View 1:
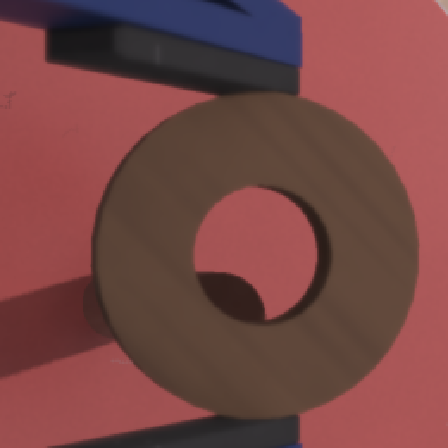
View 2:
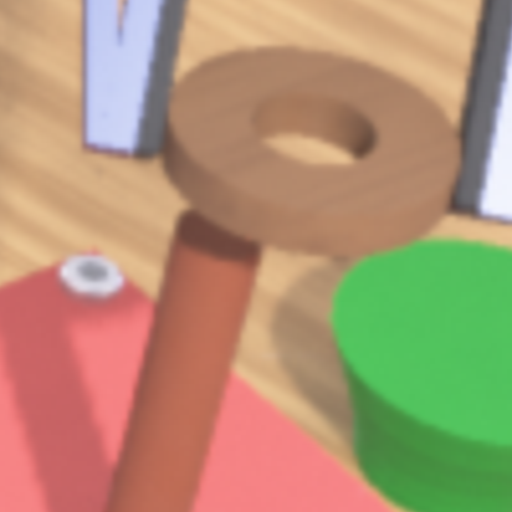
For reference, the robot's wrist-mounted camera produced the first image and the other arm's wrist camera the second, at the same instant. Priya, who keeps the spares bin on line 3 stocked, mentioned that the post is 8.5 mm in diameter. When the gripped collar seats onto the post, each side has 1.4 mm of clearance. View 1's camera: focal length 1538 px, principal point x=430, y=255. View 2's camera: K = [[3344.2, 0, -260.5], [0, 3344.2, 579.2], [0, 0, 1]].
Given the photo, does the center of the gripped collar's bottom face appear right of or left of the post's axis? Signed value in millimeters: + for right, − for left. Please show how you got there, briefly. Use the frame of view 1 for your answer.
Leading end at x=251, y=254, post at x=219, y=320
Gap along the axis ≈ 8.6 mm
Pushed straight on, it lands at x=226, y=254
Its miss has a component of 7.0 px right
Scale that way ≈ 11.18 px/mm
Offset = 7.0 / 11.18 = 0.6 mm
Answer: 0.6

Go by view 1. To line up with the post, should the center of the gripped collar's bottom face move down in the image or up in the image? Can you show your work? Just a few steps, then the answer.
Leading end at x=251, y=254, post at x=219, y=320
Gap along the axis ≈ 8.6 mm
Pushed straight on, it lands at x=226, y=254
Its miss has a component of 65.6 px up in the image
Scale that way ≈ 11.4 px/mm
Offset = 65.6 / 11.4 = 5.8 mm
Answer: Down

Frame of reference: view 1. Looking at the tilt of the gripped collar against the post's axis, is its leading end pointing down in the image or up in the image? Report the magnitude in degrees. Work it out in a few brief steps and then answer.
Leading end at x=251, y=254
10 mm back along its center line: x=278, y=257
If it were straight, that would be at x=284, y=254
The difference has a component of 2.4 px down in the image
At about 13.08 px/mm, that's 2.4 / 13.08 = 0.2 mm
Its tail end leans asin(0.2 / 10) = 1° that way, so its leading end points up in the image
Answer: Up, 1 deg
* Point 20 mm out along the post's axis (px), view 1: x=281, y=330
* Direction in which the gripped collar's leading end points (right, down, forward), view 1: [-0.32, -0.02, 0.95]
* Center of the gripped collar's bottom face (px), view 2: x=303, y=172
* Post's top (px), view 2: x=220, y=231
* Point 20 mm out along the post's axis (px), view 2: x=267, y=52
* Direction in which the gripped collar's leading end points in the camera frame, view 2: [-0.09, 0.74, 0.66]
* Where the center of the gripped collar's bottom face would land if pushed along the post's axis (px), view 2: x=283, y=247
